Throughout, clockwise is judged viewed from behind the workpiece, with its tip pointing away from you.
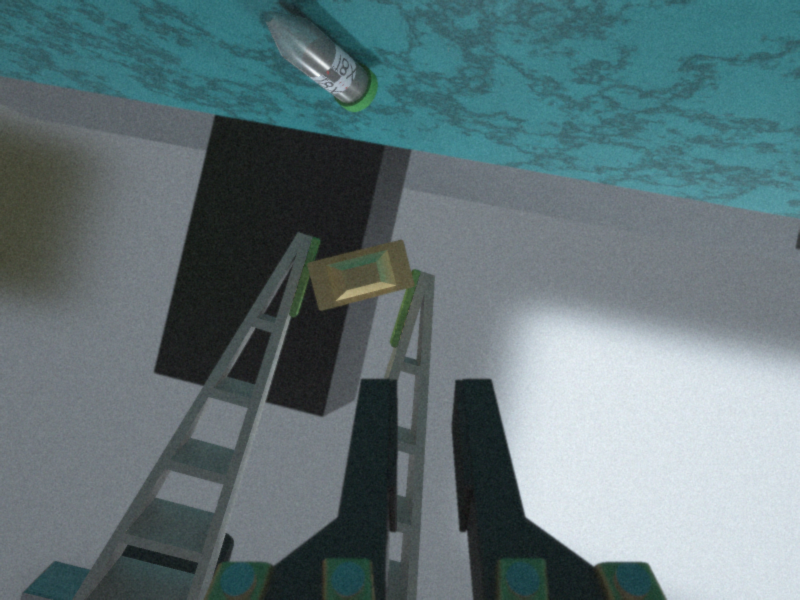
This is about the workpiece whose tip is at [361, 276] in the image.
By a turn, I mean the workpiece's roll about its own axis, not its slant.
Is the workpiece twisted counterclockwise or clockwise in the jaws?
Clockwise
